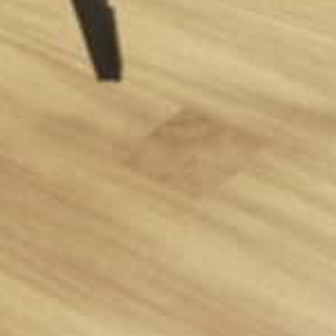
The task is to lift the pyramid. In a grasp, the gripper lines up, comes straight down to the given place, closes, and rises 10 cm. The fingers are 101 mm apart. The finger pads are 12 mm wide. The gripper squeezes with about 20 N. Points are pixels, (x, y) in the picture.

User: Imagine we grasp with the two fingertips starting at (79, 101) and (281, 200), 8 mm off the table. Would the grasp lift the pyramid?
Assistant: No
